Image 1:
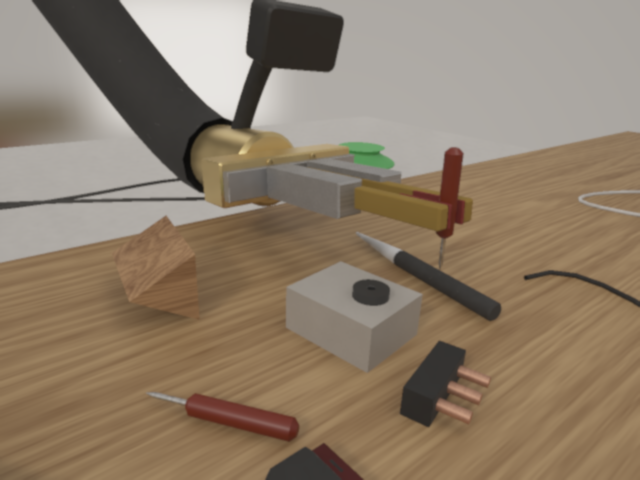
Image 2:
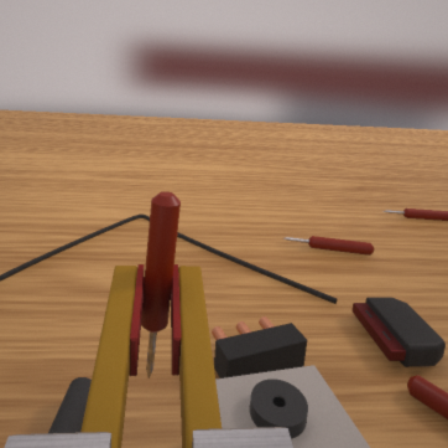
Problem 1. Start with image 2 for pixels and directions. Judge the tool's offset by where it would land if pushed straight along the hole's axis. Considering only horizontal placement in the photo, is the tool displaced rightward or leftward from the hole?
It's displaced leftward.
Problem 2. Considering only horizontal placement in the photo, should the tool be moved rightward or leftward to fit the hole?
It should be moved rightward.
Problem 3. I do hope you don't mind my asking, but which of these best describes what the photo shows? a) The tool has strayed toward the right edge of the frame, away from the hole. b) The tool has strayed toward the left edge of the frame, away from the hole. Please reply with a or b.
b
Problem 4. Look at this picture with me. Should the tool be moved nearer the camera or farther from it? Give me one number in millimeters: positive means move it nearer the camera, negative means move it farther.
+1 mm
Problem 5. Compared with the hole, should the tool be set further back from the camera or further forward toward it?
Further forward
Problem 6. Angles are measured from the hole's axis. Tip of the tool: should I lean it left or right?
Right.
